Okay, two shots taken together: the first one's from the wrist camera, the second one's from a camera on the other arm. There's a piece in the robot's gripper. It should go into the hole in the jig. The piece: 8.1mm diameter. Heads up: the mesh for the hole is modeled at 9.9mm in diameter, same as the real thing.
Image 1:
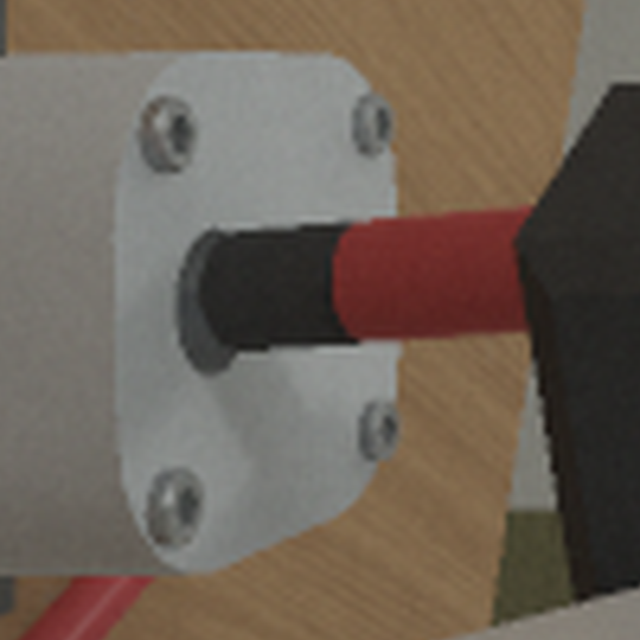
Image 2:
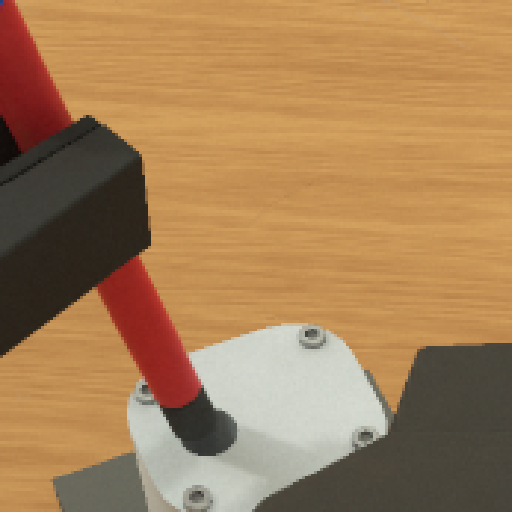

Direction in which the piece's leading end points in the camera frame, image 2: [0.15, 0.48, 0.87]
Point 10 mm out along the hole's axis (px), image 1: [356, 300]
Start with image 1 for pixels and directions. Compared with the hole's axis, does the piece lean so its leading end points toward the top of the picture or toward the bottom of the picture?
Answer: Down
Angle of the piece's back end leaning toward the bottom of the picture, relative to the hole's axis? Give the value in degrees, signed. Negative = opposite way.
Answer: -3
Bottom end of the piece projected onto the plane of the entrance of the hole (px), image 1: [200, 292]
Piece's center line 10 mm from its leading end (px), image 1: [358, 282]
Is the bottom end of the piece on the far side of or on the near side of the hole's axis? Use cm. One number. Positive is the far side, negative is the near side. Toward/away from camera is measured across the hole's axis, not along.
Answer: -0.2
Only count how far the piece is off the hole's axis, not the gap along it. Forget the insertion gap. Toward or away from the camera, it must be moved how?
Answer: Away from the camera
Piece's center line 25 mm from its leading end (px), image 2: [150, 336]
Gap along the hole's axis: 0.2 cm
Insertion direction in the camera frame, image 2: [-0.04, 0.49, 0.87]
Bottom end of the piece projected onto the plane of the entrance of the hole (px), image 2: [197, 431]
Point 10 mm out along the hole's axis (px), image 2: [202, 397]
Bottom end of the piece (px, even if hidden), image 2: [195, 425]
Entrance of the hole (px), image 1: [214, 302]
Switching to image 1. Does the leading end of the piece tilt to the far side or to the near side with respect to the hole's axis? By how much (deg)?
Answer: 11° to the far side
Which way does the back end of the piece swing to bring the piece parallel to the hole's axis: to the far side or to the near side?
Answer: Far side
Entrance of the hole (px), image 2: [208, 432]
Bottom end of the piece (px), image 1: [229, 292]
